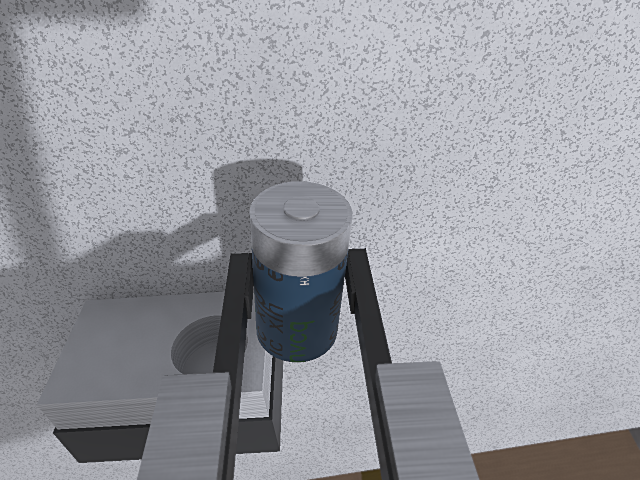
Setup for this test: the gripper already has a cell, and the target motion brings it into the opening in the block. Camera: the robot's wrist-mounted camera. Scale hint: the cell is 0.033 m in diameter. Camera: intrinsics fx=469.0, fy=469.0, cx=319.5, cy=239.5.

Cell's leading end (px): (297, 328)
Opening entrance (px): (209, 344)
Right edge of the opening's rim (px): (247, 334)
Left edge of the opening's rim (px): (170, 355)
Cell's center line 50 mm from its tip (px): (300, 235)
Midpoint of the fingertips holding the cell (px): (299, 261)
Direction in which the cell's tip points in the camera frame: [-0.06, 0.75, 0.66]
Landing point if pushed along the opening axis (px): (301, 358)
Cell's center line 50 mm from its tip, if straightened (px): (283, 233)

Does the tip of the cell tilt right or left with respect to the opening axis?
Left

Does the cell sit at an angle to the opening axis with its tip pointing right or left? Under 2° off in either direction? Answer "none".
Left

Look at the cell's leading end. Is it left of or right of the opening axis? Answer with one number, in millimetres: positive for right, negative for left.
37.4

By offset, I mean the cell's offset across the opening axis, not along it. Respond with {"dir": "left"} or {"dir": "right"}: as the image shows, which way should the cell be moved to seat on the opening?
{"dir": "left"}

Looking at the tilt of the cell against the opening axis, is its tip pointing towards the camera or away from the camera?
Away

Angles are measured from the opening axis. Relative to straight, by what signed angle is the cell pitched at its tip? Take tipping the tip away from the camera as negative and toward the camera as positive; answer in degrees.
-3°

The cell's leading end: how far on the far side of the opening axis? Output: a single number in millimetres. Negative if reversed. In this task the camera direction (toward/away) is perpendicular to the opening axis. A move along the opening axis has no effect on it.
-21.2

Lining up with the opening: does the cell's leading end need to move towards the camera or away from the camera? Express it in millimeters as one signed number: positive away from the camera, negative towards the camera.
21.2
